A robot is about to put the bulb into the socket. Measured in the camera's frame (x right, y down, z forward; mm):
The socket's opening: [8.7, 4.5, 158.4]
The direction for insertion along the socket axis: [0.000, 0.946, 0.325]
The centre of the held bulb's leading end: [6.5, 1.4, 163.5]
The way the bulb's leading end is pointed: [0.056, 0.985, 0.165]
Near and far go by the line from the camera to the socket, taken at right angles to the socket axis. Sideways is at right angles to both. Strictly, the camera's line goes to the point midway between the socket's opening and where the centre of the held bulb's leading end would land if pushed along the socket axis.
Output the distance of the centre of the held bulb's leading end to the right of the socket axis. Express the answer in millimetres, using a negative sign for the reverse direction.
-2.5
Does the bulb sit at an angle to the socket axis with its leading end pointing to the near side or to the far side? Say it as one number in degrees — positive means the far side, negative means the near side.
-9
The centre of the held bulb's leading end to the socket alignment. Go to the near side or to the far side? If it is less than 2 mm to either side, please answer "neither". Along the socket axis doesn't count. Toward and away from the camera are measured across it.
Near side
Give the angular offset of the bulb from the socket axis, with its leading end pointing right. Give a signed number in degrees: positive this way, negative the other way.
4
